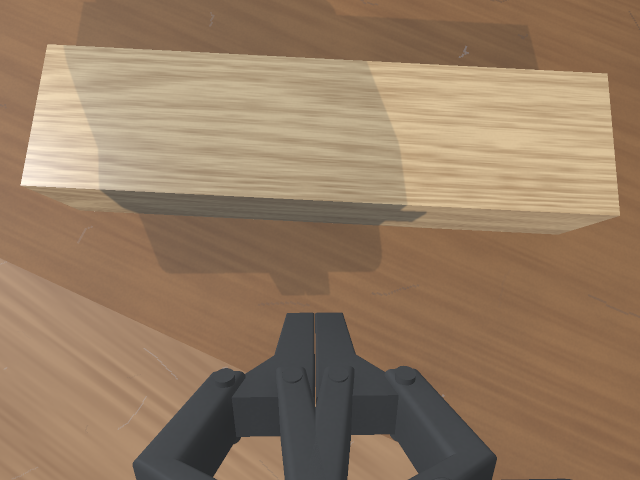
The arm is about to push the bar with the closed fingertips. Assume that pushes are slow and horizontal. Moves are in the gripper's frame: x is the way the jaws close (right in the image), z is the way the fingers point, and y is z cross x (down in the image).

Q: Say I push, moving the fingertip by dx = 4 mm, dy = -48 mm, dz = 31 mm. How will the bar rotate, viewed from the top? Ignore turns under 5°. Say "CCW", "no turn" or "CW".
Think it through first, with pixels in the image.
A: The push goes from (314, 329) to (325, 148).
In the image, it goes mostly up.
The center of mass is at (323, 147).
The push's line passes through the center of mass.
Pushing up, through the center of mass, slides it with almost no turn.
Answer: no turn
